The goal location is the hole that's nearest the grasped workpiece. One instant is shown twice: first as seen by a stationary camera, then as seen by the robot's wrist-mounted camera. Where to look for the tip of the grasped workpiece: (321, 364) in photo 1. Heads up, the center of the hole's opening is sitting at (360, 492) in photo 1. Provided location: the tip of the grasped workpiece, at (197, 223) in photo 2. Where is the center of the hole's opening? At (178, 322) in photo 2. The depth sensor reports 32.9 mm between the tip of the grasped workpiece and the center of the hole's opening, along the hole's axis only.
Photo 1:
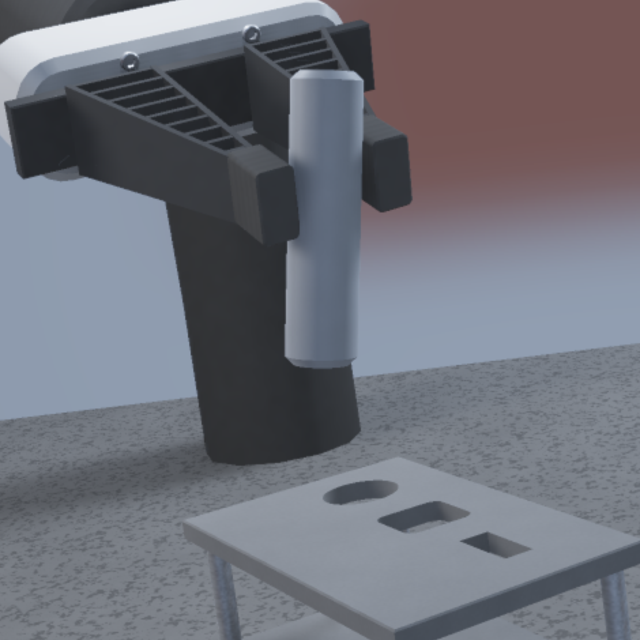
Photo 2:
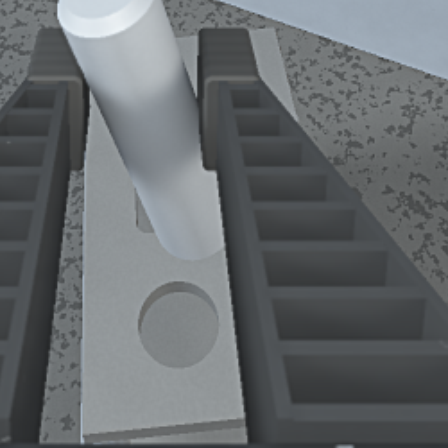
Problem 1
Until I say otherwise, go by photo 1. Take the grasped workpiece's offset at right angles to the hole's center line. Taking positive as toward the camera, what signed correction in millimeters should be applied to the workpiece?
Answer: -5.0 mm
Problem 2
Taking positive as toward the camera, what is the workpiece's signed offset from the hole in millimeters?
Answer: +5.0 mm
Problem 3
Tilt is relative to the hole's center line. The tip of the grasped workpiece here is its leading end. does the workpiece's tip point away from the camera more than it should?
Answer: no
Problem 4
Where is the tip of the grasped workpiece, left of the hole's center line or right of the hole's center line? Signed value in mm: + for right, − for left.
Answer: -5.0
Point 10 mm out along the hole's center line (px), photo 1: (355, 451)
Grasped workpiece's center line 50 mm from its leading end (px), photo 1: (325, 147)
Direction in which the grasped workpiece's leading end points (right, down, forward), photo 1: [-0.02, 1.00, 0.03]
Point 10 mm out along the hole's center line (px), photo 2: (174, 299)
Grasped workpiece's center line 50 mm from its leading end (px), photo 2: (131, 60)
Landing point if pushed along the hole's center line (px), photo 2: (206, 308)
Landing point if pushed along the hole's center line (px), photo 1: (340, 501)
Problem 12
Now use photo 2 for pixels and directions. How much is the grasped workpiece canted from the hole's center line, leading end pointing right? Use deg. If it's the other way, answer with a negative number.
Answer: 10
